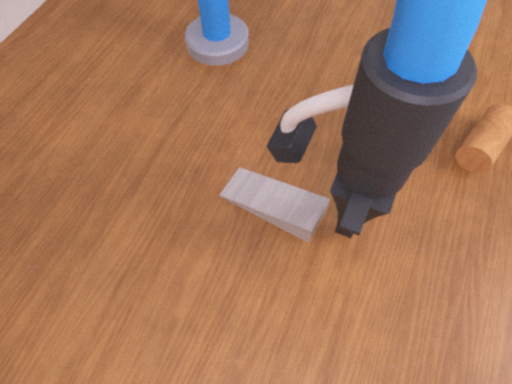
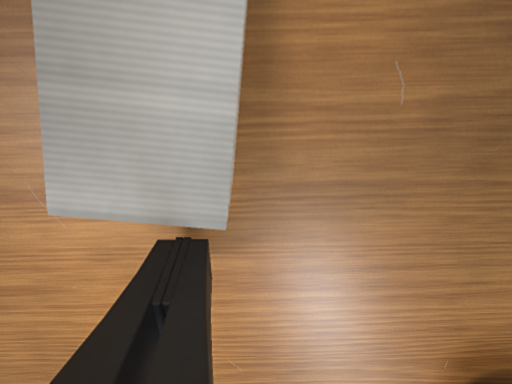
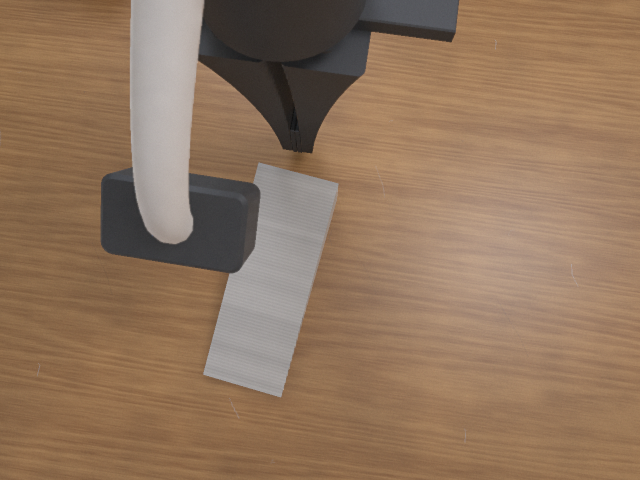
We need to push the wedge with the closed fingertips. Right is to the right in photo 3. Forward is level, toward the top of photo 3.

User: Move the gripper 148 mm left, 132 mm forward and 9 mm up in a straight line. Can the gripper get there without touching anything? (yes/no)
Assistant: no
